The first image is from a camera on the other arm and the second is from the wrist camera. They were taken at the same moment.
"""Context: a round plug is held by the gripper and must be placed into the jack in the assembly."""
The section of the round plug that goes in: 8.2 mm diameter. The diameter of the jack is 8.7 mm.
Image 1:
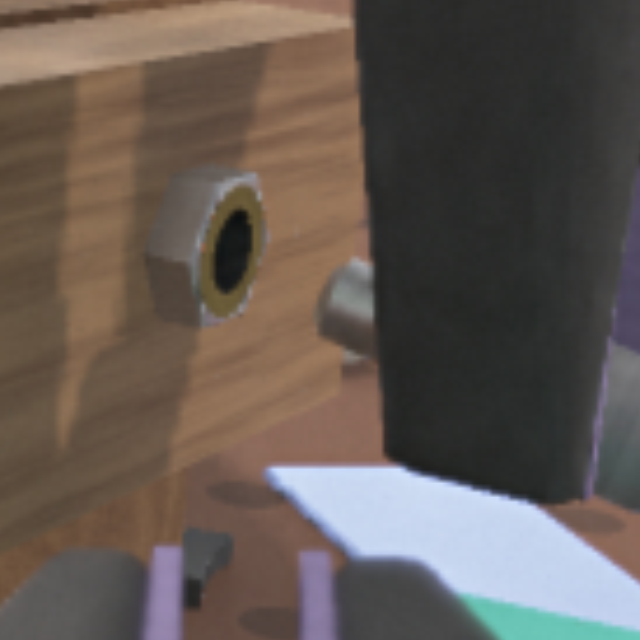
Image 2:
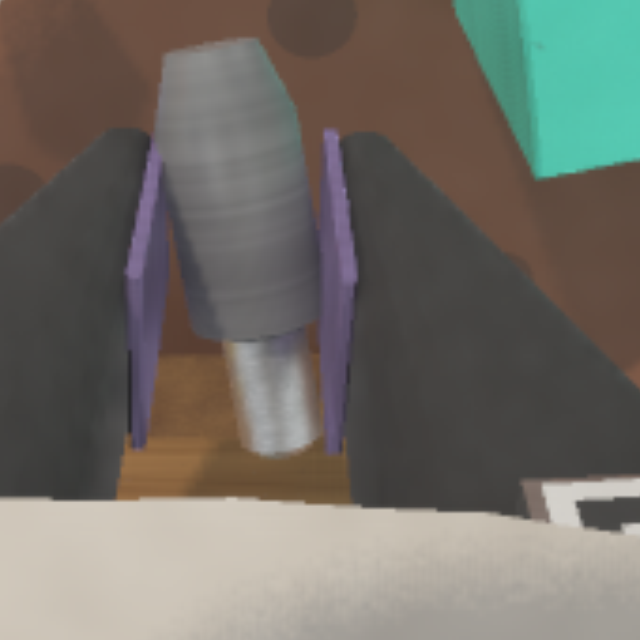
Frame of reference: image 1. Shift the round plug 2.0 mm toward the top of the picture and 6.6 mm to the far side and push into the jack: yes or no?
No. Swing the round plug's back end 12.2° toward the top of the picture and 13.2° to the near side, pivoting on its leading end. Then make that move, and guide it straight in.
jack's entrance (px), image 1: [232, 251]
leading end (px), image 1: [326, 292]
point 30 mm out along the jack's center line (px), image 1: [518, 311]
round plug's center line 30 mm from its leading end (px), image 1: [626, 429]
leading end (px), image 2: [283, 446]
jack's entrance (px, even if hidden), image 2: [216, 545]
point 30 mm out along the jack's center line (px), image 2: [210, 310]
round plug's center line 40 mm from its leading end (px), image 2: [211, 49]
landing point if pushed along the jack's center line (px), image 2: [281, 542]
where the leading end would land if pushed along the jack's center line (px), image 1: [199, 265]

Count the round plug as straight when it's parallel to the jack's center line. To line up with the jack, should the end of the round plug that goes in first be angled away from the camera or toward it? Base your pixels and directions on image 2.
away
